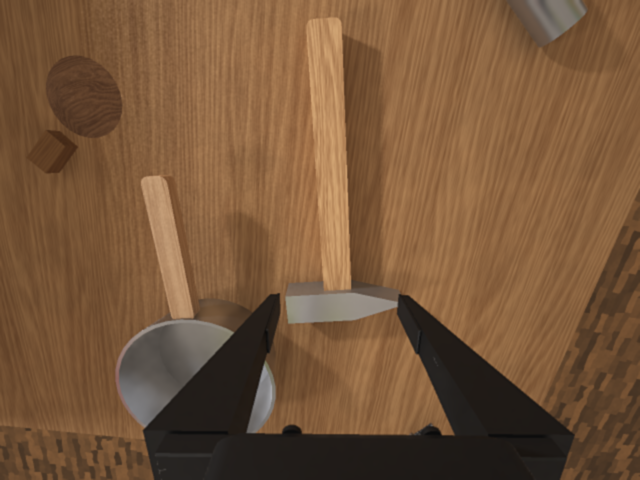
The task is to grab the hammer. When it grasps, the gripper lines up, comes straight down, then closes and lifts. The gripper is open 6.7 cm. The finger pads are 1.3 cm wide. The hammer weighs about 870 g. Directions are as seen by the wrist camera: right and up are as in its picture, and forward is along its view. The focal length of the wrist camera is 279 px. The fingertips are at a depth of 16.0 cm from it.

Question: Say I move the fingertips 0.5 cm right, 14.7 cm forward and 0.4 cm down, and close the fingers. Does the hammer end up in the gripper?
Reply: Yes

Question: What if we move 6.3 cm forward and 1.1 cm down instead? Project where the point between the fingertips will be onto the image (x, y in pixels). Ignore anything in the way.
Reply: (333, 298)

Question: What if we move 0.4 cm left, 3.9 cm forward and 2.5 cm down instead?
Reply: (329, 325)

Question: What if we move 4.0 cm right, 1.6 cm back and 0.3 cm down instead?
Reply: (419, 316)

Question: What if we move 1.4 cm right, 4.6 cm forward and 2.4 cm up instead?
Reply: (353, 256)
